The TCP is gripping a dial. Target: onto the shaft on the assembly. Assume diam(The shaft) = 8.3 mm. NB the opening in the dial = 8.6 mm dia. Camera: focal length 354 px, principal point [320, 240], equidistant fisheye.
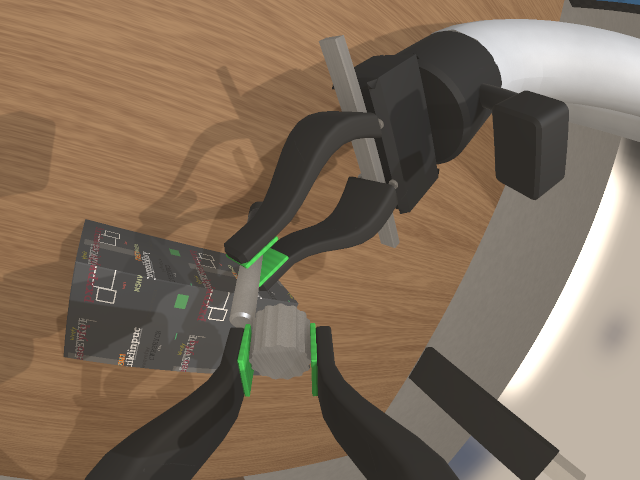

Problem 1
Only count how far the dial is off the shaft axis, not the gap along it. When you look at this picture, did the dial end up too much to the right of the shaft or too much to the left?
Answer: right
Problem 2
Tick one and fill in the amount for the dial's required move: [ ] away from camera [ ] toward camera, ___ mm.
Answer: Away from camera, 3 mm
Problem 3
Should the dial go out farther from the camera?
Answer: Yes
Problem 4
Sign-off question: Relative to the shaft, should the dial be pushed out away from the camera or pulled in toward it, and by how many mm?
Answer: Out away from the camera, 3 mm
